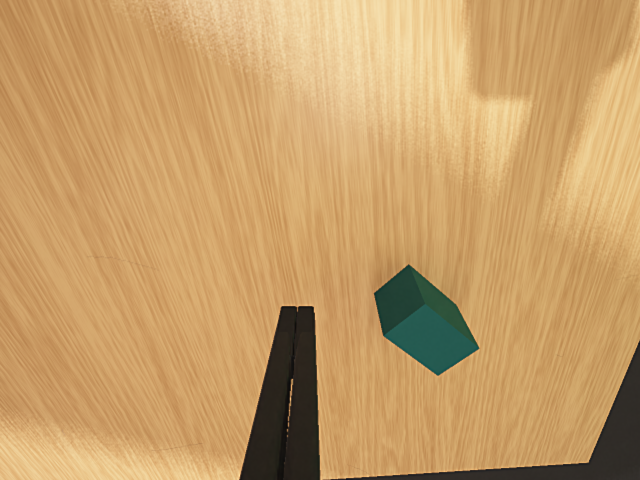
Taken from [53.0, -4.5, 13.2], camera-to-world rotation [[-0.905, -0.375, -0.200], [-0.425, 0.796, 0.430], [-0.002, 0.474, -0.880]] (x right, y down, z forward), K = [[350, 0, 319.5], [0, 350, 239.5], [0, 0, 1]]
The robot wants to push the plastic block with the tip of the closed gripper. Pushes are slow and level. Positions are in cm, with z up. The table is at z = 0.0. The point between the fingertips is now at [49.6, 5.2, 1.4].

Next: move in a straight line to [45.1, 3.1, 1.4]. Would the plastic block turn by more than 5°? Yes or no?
Yes

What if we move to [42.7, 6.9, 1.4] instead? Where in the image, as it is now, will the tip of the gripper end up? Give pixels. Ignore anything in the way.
[410, 387]
